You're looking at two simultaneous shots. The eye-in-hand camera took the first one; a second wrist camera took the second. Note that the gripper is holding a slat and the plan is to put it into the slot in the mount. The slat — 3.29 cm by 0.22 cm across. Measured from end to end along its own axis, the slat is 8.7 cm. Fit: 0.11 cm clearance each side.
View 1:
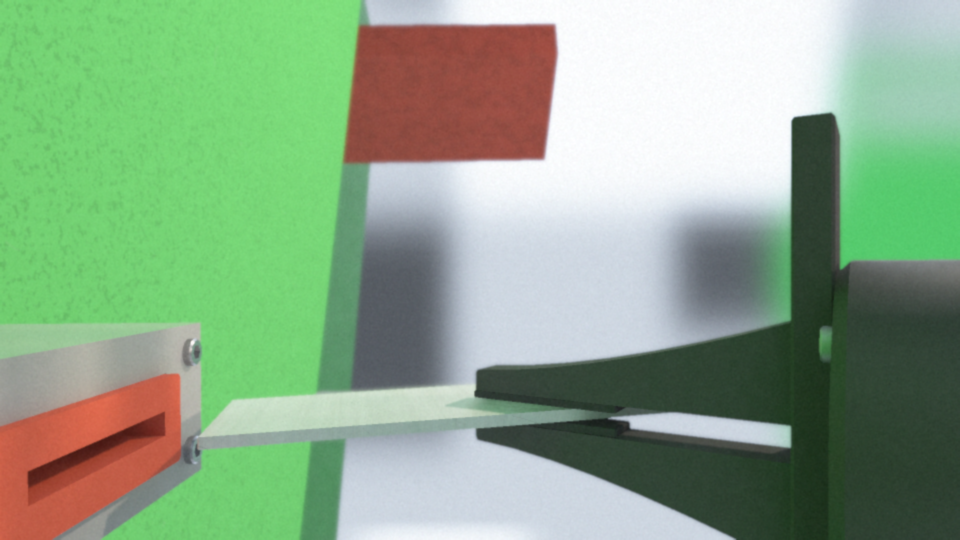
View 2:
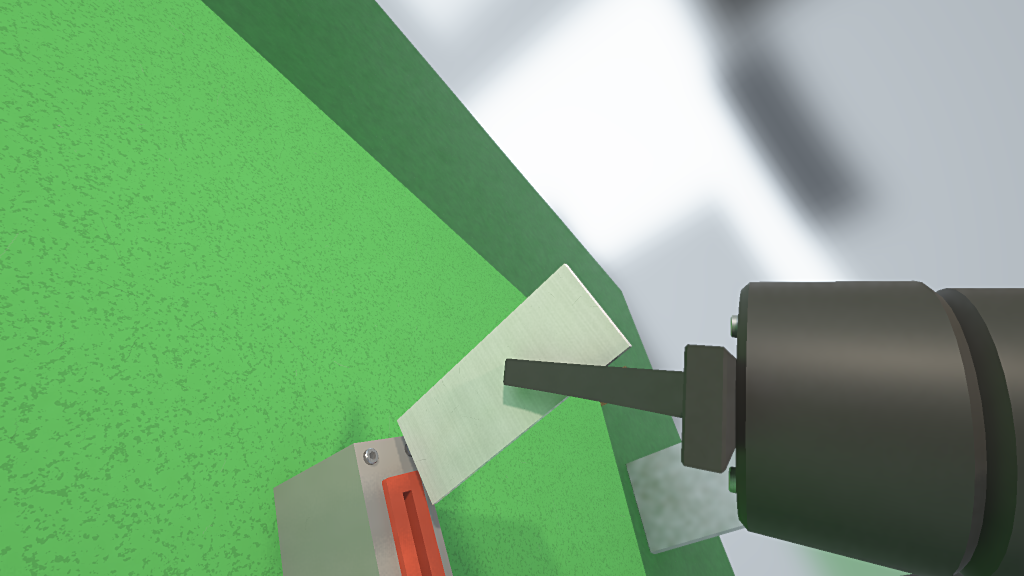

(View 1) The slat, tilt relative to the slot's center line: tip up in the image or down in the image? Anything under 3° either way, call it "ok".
Down
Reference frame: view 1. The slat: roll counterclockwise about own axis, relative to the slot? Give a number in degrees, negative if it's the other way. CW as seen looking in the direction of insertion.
0
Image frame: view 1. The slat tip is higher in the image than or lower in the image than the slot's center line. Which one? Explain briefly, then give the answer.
Tip at (216, 421), slot at (108, 450)
Gap along the axis ≈ 5.7 mm
Pushed straight in, it lands at (187, 422)
Its miss has a component of 27.6 px up in the image
Scale that way ≈ 6.03 px/mm
Offset = 27.6 / 6.03 = 4.6 mm
So: Higher
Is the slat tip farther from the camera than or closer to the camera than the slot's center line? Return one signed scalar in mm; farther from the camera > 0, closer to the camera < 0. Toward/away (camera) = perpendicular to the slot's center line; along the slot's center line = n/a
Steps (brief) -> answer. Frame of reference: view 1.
View 1: tip at (216, 421), slot at (108, 450)
View 2: tip at (415, 460), slot at (419, 545)
Let g be the gap along the axis, d the offset away from view 1's camera, and s the offset downward in view 1
s ≈ -4.6 mm
In view 1 it looks 17.6 mm out along the axis: 0.87 g + 0.49 d + 0.01 s = 17.6
In view 2 it looks -26.2 mm across the axis (down is positive): -0.98 d + 0.19 s = -26.2
Solving: g = 5.7 mm, d = 25.8 mm
So: 25.8
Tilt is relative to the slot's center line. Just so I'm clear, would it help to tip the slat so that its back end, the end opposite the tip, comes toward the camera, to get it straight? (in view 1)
Yes
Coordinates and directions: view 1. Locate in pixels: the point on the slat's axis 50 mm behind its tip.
(473, 403)
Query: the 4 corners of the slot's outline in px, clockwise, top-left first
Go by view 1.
(27, 471), (165, 411), (165, 435), (27, 506)
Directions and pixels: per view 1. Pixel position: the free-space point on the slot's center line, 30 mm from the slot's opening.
(305, 449)
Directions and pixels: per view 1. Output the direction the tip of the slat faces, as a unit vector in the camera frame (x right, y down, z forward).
[-0.98, 0.03, -0.19]
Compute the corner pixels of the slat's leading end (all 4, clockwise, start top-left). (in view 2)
(396, 420), (400, 420), (436, 503), (432, 505)
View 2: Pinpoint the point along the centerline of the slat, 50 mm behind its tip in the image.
(510, 377)
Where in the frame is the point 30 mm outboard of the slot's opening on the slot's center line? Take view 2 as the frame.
(487, 519)
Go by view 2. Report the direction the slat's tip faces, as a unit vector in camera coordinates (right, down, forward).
[-0.69, 0.66, 0.30]
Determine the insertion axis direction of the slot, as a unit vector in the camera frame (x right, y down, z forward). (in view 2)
[-0.79, 0.50, 0.37]
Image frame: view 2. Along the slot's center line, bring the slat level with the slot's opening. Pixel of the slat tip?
(404, 465)
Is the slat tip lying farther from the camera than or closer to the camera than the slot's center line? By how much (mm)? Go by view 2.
Farther, 3.3 mm
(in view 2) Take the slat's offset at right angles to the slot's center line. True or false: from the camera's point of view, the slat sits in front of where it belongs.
False
